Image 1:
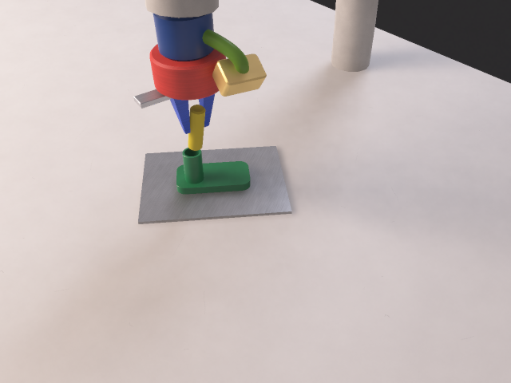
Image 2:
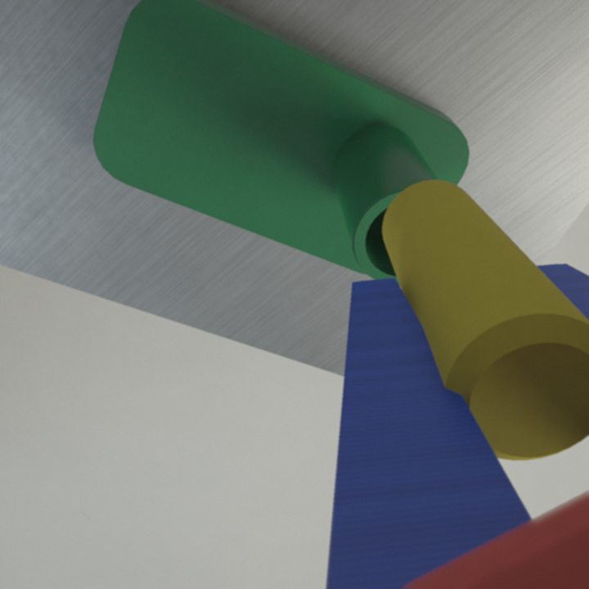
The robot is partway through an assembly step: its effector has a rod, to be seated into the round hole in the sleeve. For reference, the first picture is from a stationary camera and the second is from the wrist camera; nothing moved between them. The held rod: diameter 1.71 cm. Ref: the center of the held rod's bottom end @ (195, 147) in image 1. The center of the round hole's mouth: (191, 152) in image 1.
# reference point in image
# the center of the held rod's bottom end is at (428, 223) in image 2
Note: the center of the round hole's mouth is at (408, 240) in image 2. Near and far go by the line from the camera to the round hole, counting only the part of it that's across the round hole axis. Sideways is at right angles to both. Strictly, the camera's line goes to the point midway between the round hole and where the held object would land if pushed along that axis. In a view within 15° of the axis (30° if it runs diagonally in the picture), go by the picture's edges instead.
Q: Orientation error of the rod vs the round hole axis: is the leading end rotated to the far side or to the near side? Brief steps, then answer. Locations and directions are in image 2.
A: If it were straight, the rod would be seen about 30° from end-on
It's seen about 21° from end-on
Its rear end leans 30 - 21 = 9° to the near side, so its leading end points to the far side
Answer: Far side
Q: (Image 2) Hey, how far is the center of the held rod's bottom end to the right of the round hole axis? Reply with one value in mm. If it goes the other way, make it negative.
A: 4.8
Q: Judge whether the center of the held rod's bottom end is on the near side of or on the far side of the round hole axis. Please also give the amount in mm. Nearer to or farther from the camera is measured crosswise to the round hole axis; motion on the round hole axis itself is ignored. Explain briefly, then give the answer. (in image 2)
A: Image 2: leading end at (428, 223), round hole at (408, 240)
Image 1: leading end at (195, 147), round hole at (191, 152)
Let g be the gap along the axis, d the offset away from image 2's camera, and s the offset to the right in image 2
s ≈ 4.8 mm
In image 2 it looks -1.2 mm out along the axis: 0.52 g + 0.86 d - 0.03 s = -1.2
In image 1 it looks 5.7 mm out along the axis: 0.82 g + 0.37 d - 0.44 s = 5.7
Solving: g = 13.9 mm, d = -9.6 mm
Answer: Near side, 9.6 mm
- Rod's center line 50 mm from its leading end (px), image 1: (197, 113)
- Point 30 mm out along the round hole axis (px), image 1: (189, 131)
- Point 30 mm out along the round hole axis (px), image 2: (444, 323)
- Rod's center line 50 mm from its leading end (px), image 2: (515, 365)
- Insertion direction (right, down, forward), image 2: [-0.06, -0.54, 0.84]
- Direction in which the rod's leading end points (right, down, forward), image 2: [0.01, -0.40, 0.92]
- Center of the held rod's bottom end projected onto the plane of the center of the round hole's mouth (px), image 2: (411, 192)
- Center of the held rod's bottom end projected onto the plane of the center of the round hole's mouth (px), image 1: (196, 156)
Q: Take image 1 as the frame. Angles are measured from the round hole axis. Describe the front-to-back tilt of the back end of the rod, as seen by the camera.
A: Leaning toward the camera
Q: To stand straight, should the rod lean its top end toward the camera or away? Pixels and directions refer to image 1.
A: away
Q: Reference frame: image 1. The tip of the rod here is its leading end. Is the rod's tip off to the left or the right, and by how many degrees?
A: The left, 7°
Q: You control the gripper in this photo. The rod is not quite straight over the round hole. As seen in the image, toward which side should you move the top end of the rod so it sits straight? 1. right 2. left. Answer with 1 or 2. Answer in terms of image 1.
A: 2
